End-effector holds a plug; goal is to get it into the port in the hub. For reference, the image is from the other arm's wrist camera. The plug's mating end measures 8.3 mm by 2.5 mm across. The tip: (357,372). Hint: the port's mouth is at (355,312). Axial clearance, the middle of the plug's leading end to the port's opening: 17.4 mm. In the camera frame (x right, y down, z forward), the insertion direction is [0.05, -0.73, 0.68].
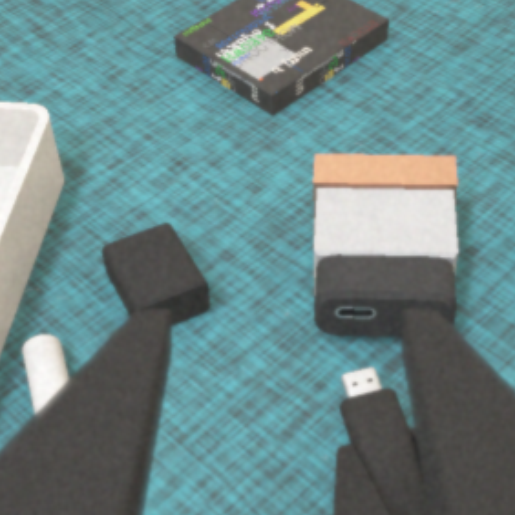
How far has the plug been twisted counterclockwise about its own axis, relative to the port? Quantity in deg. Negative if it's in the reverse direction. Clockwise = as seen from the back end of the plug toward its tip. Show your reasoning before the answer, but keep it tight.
Across its tip, its midline runs from (341,376) to (374,368)
Matched to the port, that would run from (341,376) to (374,368)
So it's rolled about 0°
So: 0
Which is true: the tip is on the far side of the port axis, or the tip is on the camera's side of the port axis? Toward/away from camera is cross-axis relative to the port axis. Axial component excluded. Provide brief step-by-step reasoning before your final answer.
Tip at (357,372), port at (355,312)
Gap along the axis ≈ 17.4 mm
Pushed straight in, it lands at (358,315)
Its miss has a component of 3.0 px away from the camera
Scale that way ≈ 2.64 px/mm
Offset = 3.0 / 2.64 = 1.1 mm
So: Far side
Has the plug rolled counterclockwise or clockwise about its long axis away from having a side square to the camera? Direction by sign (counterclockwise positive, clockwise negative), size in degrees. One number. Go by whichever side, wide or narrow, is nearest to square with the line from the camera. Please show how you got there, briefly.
Across its tip, its midline runs from (341,376) to (374,368)
Square to the camera, that would run from (341,378) to (374,366)
So it's rolled about 11° clockwise
So: -11
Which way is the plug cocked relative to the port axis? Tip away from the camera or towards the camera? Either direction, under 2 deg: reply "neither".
Towards
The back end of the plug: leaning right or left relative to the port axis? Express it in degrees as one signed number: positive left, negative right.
-18
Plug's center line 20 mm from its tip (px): (384,448)
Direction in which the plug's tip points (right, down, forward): [-0.26, -0.80, 0.54]
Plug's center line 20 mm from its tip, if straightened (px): (356,444)
